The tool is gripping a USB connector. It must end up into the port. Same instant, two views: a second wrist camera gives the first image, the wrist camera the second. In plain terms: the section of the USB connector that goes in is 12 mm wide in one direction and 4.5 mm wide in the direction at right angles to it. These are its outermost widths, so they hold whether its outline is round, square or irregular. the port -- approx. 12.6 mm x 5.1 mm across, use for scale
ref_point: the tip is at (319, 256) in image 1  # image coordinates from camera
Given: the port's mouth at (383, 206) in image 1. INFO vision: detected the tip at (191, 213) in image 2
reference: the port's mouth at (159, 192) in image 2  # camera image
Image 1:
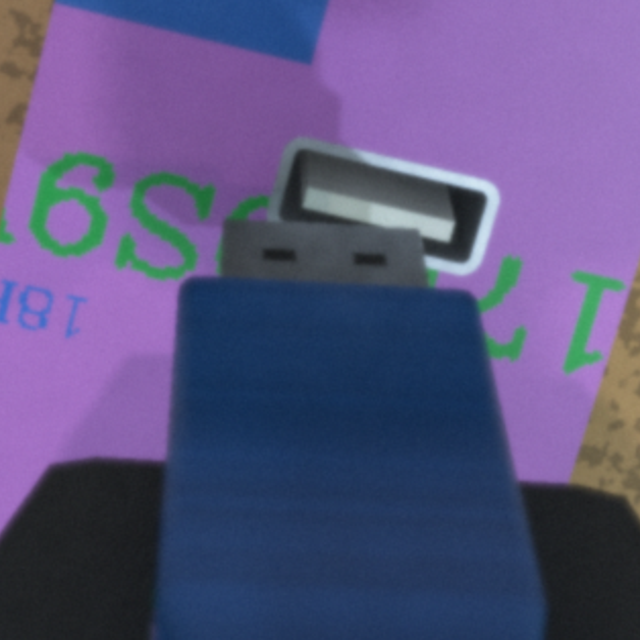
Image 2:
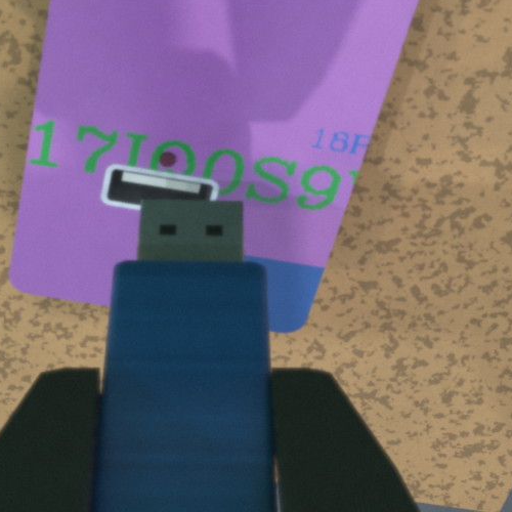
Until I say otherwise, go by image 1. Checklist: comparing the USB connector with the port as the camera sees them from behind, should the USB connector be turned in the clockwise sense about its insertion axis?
Yes
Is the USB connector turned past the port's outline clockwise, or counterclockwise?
counterclockwise
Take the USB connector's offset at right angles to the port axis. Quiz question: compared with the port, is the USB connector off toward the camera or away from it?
Away from it
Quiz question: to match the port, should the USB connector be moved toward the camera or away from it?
Toward it
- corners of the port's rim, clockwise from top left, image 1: (296, 146), (490, 192), (468, 265), (276, 220)
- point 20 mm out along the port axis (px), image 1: (401, 335)
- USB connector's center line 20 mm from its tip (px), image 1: (329, 397)
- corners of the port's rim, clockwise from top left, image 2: (112, 167), (213, 184), (205, 215), (106, 199)
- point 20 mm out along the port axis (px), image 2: (152, 306)
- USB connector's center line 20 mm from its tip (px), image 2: (188, 334)
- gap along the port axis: 6 mm
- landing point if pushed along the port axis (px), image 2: (192, 184)
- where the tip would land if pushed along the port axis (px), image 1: (317, 223)
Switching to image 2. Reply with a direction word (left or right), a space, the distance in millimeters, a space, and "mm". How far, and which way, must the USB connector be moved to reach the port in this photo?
left 4 mm
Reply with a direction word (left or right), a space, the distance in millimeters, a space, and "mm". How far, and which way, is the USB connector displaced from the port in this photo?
right 4 mm
